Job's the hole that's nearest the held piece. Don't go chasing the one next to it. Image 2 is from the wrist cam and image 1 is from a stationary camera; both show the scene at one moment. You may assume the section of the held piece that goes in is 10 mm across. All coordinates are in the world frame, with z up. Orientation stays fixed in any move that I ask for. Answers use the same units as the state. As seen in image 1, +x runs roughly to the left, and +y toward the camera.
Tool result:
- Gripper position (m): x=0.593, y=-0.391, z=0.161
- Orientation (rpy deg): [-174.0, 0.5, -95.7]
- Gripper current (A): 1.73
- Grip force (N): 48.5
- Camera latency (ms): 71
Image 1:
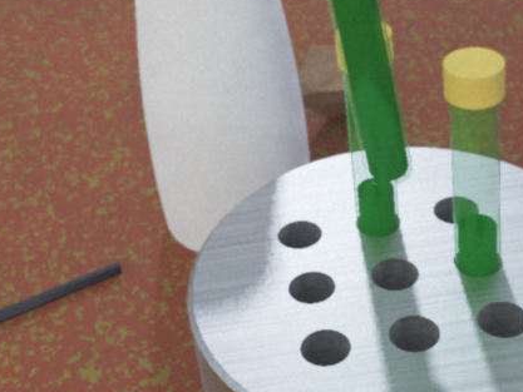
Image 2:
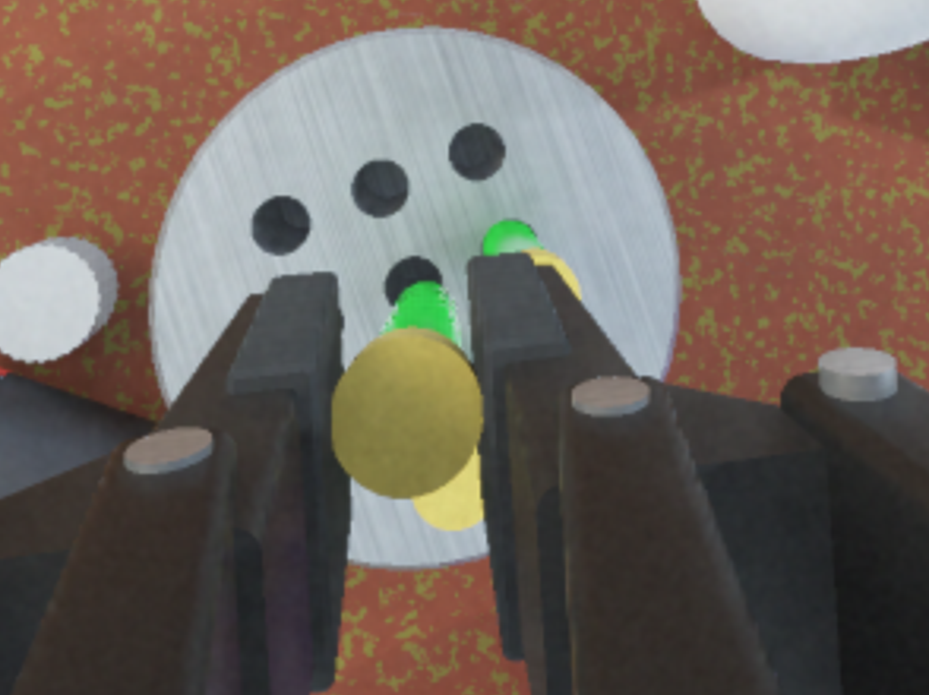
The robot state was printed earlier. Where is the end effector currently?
x=0.593, y=-0.391, z=0.161

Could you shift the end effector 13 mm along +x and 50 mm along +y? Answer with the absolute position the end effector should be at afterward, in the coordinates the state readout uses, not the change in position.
x=0.606, y=-0.341, z=0.161

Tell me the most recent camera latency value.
71 ms

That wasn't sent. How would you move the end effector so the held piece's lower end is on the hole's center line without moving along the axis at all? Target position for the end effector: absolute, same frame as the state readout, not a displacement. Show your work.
Now at x=0.593, y=-0.391, z=0.161
Move by x=0.000, y=0.002, z=0.000
x: 0.593 + 0.000 = 0.593
y: -0.391 + 0.002 = -0.389
z: 0.161 + 0.000 = 0.161
So: x=0.593, y=-0.389, z=0.161
